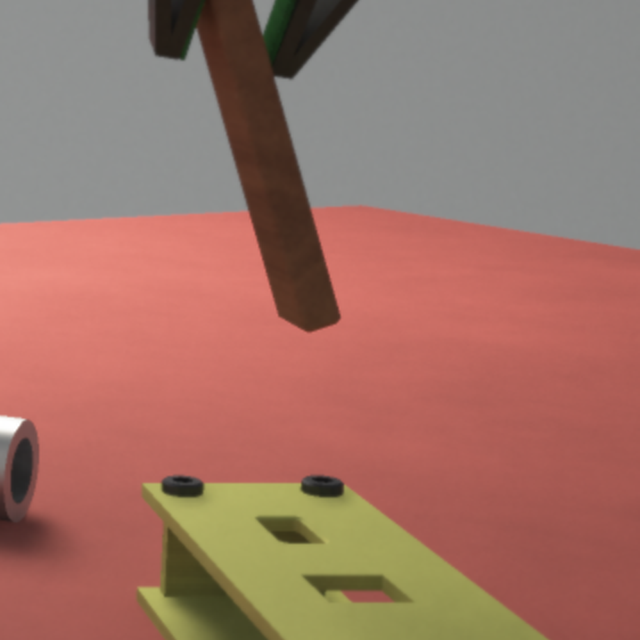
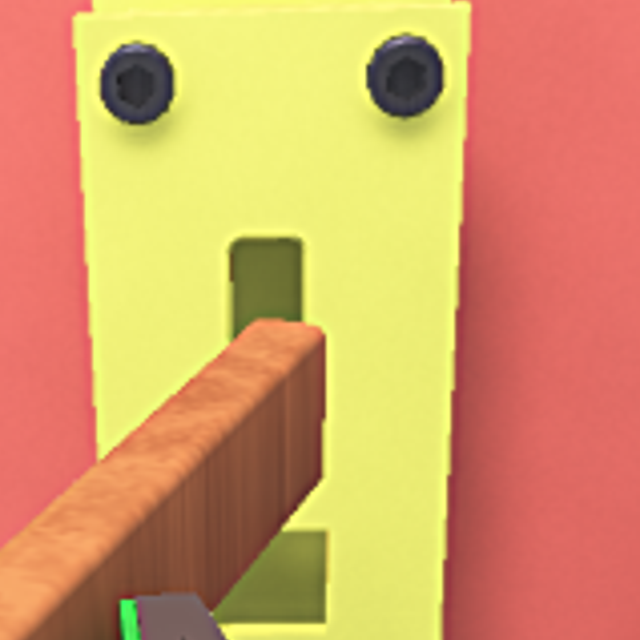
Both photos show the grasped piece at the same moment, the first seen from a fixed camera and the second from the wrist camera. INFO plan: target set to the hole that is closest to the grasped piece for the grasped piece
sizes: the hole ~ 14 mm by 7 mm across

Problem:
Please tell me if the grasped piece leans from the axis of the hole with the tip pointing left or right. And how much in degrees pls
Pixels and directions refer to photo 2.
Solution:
19° right
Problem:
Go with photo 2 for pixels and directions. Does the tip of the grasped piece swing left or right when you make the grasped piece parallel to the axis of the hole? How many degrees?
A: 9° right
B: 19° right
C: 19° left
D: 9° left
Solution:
C
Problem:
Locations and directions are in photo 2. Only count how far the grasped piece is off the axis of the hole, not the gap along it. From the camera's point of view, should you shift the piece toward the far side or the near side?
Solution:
The far side
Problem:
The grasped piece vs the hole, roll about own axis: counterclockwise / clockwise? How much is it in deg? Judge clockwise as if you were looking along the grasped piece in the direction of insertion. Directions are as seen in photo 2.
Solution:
0°
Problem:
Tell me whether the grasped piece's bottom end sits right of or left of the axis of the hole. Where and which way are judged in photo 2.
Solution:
right
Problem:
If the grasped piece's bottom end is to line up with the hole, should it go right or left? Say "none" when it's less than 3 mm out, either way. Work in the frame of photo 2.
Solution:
none
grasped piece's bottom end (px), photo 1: [310, 320]
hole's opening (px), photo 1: [291, 529]
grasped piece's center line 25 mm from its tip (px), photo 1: [267, 170]
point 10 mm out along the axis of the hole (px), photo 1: [295, 468]
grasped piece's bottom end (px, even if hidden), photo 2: [290, 400]
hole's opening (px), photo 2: [267, 313]
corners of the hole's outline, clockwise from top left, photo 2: [229, 240], [304, 239], [303, 383], [231, 384]
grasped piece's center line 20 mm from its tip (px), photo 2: [198, 496]
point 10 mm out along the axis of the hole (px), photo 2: [266, 346]
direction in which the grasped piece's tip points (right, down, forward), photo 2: [0.38, -0.48, 0.79]
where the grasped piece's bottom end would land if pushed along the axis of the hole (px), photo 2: [288, 280]
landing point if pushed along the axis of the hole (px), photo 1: [297, 523]
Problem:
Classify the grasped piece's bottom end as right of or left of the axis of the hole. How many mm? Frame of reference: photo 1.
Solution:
0.8 mm right
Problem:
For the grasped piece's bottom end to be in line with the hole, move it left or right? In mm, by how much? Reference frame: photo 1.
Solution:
0.8 mm left
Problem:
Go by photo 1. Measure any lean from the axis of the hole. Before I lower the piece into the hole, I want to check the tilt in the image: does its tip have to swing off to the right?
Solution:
No
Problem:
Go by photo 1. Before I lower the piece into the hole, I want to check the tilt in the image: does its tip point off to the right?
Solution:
Yes
